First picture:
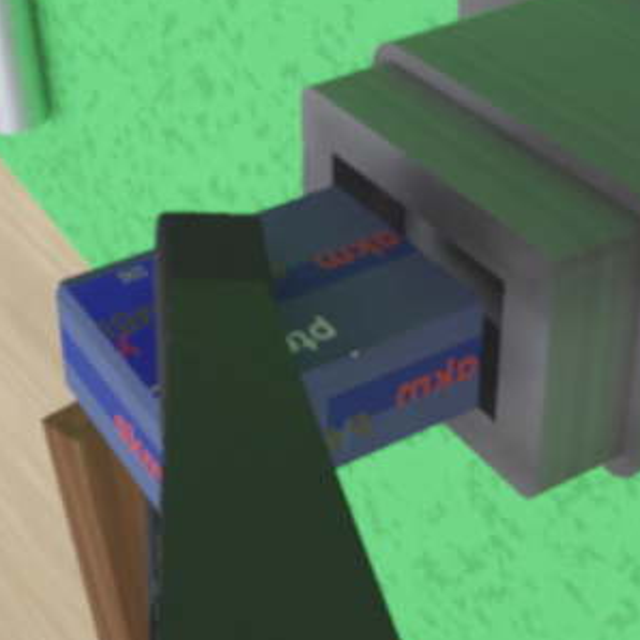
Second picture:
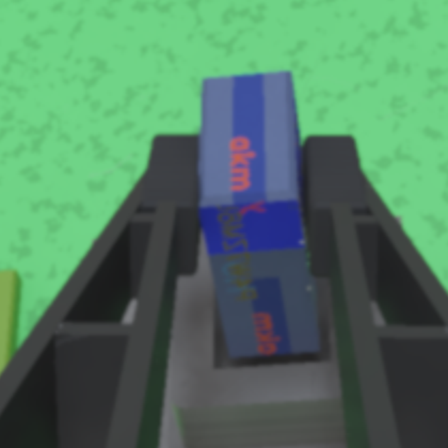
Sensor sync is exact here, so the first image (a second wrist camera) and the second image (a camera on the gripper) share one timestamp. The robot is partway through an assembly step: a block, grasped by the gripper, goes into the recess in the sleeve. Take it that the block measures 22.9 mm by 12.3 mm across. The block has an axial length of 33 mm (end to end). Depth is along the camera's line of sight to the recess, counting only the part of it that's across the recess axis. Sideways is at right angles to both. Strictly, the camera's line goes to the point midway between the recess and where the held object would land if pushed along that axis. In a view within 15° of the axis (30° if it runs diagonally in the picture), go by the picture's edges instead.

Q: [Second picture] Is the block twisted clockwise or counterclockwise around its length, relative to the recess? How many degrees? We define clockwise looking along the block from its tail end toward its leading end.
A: 0°

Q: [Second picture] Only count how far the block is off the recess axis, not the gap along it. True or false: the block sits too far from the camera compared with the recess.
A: False

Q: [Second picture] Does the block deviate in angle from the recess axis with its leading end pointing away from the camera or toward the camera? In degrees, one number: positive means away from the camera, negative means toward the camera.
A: 0

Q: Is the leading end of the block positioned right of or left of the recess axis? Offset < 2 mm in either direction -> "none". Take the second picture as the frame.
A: none
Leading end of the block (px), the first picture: (410, 287)
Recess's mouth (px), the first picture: (409, 279)
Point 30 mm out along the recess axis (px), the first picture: (140, 383)
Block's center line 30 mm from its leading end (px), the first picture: (136, 394)
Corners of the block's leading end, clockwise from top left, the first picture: (347, 192), (484, 300), (478, 392), (347, 277)
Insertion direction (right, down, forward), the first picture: [0.89, -0.26, 0.37]
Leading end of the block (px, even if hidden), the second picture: (273, 290)
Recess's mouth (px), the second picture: (270, 286)
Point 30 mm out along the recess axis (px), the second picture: (245, 142)
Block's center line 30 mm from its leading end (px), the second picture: (248, 145)
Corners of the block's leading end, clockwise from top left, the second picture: (237, 235), (307, 230), (313, 350), (236, 355)
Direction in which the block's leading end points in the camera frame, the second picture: [0.13, 0.76, 0.63]
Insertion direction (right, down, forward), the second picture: [0.13, 0.76, 0.63]
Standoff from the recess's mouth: 1 mm
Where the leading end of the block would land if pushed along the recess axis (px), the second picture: (274, 295)
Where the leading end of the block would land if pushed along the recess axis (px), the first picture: (420, 283)

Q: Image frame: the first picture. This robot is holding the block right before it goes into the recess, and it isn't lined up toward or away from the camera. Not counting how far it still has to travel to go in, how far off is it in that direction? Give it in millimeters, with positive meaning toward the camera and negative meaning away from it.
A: +2 mm

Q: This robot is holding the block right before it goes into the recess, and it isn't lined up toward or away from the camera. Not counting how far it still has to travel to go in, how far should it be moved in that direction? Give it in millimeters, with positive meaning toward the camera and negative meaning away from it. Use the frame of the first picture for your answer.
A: -2 mm

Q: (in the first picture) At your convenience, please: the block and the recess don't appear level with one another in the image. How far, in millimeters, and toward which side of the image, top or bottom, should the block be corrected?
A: Toward the top, 1 mm

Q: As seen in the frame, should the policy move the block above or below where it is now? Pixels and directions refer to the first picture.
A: Above
